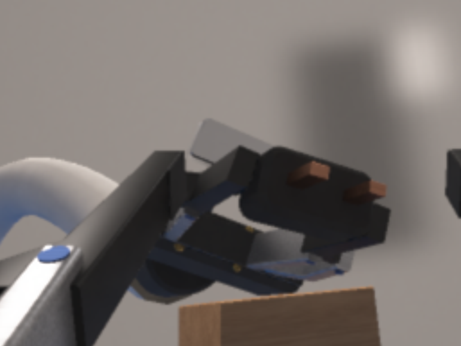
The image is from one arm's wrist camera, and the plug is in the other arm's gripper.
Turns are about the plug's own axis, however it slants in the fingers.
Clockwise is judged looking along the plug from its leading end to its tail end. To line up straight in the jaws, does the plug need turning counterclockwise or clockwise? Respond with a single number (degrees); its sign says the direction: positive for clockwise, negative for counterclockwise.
7.2

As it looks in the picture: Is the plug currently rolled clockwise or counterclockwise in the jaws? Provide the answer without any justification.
Counterclockwise

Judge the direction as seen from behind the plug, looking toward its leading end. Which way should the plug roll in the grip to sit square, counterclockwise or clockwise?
Counterclockwise
